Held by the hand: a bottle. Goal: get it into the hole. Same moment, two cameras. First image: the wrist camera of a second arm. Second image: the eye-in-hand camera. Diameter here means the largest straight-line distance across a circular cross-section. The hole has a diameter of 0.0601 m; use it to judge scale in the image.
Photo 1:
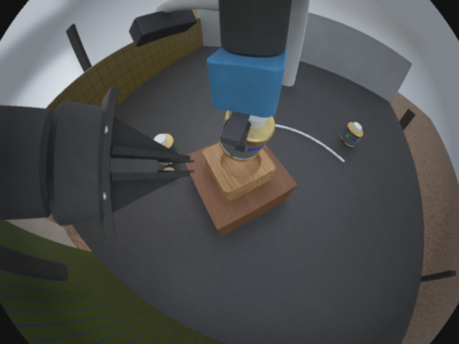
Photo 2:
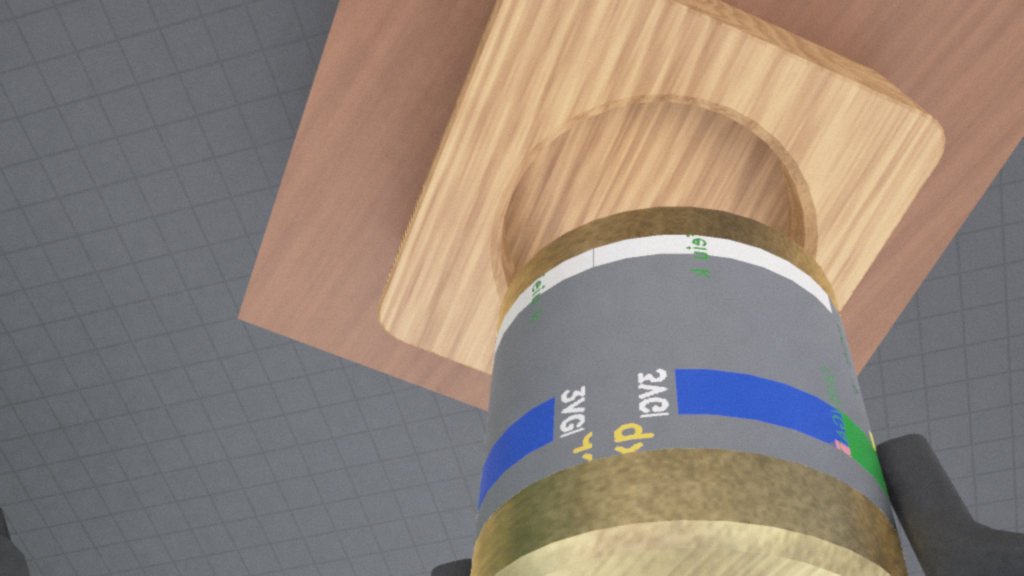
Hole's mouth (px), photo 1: (240, 159)
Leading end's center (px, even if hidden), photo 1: (239, 143)
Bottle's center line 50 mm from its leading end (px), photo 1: (250, 121)
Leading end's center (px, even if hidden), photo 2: (663, 329)
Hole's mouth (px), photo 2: (652, 254)
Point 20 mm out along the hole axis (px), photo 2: (662, 300)
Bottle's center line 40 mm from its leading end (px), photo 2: (678, 544)
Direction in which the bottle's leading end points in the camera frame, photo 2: [0.07, -0.68, 0.73]
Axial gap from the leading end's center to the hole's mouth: 35.3 mm
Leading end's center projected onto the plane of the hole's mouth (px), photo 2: (645, 242)
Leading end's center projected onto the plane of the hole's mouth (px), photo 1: (239, 158)
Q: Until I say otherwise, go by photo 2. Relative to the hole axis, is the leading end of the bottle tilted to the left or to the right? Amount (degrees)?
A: Right, 5.4°
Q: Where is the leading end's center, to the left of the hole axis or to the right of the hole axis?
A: Left
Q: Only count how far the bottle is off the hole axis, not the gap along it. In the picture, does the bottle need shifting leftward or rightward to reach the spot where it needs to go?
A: It needs shifting rightward.
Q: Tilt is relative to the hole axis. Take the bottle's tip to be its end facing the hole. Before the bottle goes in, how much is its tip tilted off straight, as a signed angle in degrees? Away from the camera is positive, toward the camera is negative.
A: -15.7°
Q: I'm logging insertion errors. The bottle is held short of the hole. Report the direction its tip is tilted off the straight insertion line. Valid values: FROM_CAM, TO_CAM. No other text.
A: TO_CAM
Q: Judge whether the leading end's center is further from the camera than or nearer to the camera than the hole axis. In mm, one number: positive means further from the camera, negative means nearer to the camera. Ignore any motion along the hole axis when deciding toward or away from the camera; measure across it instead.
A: -2.7
